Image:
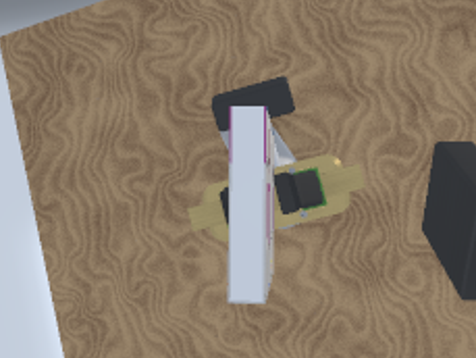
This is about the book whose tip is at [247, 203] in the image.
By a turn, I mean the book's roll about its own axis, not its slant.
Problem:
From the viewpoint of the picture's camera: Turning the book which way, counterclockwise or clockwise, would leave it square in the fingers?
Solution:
Counterclockwise

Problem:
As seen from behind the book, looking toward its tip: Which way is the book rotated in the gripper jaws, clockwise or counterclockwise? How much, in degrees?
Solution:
Counterclockwise, 15°
